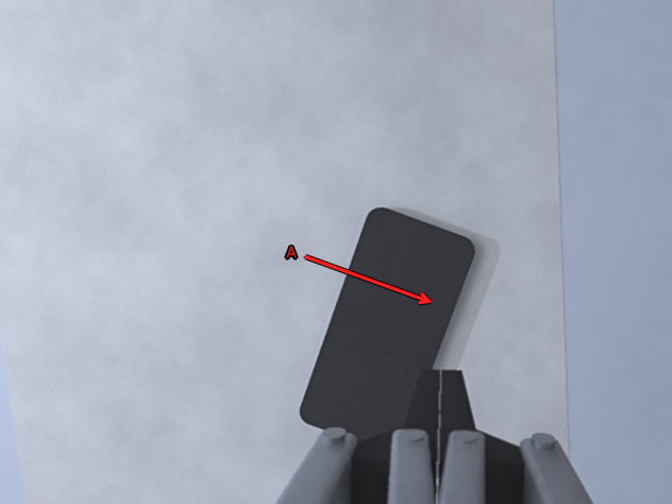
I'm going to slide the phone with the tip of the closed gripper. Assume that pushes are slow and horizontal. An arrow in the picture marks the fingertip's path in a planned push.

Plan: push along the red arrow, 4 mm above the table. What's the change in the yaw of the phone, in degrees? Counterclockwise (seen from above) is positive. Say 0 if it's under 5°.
-37
